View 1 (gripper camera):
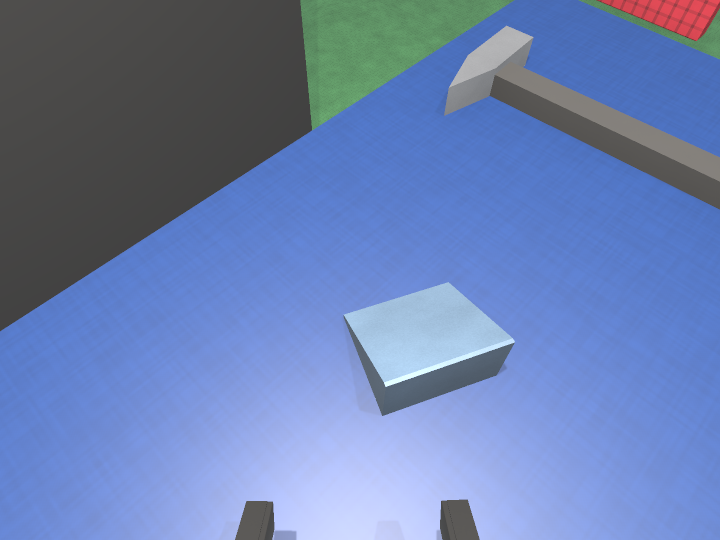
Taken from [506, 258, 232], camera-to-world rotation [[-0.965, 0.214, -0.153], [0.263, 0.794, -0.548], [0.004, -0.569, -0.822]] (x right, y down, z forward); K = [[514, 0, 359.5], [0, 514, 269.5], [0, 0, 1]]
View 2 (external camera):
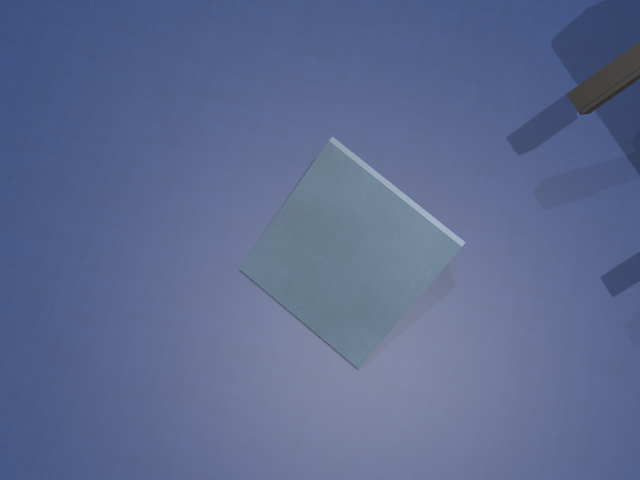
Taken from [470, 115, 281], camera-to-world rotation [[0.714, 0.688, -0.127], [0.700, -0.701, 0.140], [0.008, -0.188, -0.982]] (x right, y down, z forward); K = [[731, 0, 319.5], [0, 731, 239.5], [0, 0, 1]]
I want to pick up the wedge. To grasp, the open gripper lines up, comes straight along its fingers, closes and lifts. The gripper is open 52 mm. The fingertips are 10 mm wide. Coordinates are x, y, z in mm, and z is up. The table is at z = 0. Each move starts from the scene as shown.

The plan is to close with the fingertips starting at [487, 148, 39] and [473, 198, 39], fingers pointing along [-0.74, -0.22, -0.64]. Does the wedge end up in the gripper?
No.

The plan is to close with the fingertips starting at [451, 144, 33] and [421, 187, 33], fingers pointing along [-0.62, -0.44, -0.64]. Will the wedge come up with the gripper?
No.

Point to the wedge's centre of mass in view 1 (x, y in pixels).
[426, 347]
